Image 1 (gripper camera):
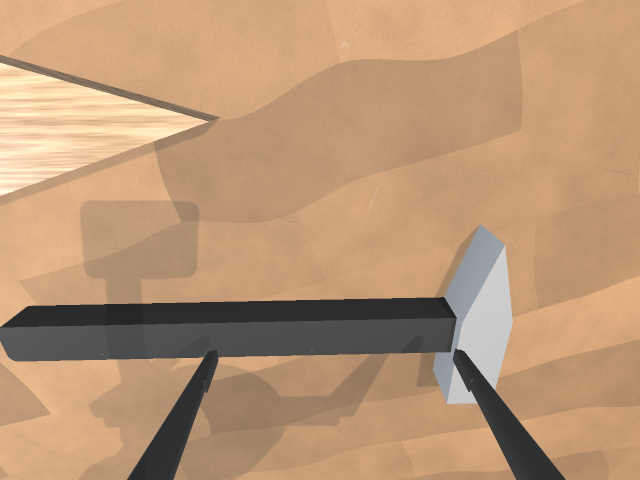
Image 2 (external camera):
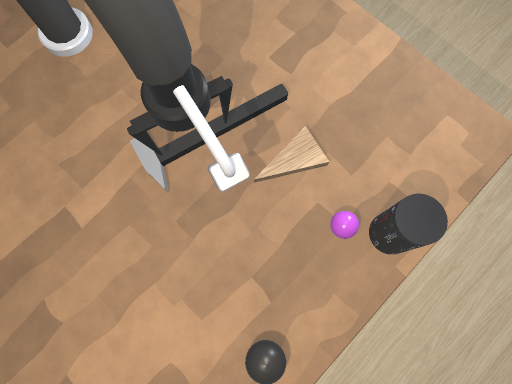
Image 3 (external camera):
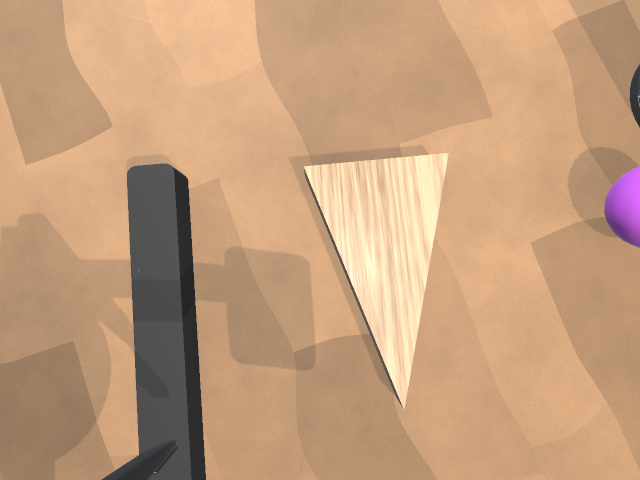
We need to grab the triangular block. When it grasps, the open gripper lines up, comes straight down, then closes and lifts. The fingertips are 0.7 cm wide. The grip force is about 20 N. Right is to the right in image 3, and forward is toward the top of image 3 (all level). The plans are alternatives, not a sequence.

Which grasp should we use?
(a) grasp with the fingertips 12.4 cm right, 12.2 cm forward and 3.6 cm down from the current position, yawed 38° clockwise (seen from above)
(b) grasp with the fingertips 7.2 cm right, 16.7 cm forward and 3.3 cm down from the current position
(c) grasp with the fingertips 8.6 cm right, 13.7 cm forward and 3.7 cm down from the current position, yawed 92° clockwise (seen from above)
(c)
